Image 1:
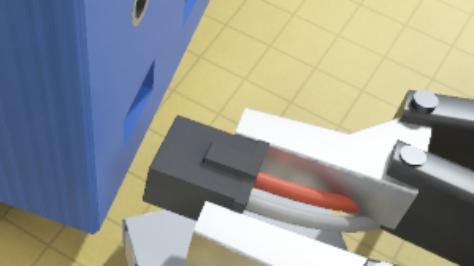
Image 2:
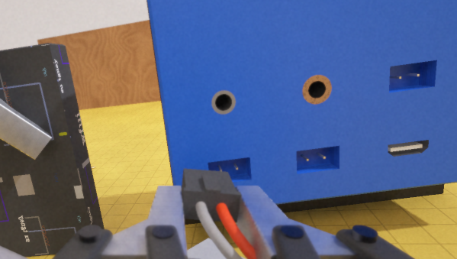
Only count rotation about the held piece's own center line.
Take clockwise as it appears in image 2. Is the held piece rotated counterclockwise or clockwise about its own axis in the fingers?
clockwise
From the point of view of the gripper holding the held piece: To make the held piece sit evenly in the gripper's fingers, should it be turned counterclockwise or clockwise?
counterclockwise
